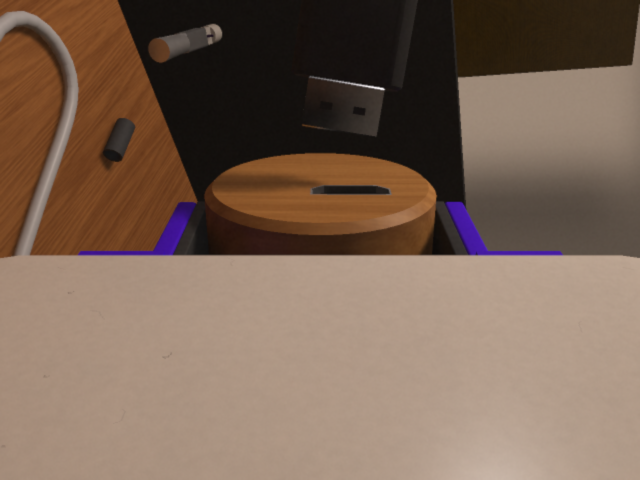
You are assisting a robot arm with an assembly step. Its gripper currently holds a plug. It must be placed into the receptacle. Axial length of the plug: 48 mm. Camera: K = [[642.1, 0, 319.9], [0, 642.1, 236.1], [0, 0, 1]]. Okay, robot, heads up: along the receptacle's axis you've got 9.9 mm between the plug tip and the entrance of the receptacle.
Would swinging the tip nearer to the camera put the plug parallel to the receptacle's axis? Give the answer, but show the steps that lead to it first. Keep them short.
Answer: If it were straight, the plug would be seen about 76° from end-on
It's seen about 89° from end-on
Its rear end leans 89 - 76 = 13° further from the camera, so its tip points nearer to the camera
So: No

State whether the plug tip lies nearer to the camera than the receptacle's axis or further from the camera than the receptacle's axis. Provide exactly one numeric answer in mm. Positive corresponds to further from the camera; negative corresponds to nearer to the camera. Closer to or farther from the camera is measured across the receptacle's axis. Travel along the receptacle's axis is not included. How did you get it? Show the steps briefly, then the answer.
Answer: Tip at [338, 131], receptacle at [350, 190]
Gap along the axis ≈ 9.9 mm
Pushed straight in, it lands at [337, 181]
Its miss has a component of 8.2 px further from the camera
Scale that way ≈ 1.69 px/mm
Offset = 8.2 / 1.69 = 4.9 mm
So: +4.9

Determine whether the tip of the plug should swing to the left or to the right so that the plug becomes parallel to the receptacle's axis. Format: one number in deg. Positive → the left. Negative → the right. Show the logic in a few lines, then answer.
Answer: Tip at [338, 131]
20 mm back along its center line: [356, 21]
If it were straight, that would be at [339, 19]
The difference has a component of 16.8 px to the right
At about 5.6 px/mm, that's 16.8 / 5.6 = 3.0 mm
Its rear end leans asin(3.0 / 20) = 9° that way, so its tip points to the left
So: -9
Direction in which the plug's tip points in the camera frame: [-0.16, 0.97, 0.17]
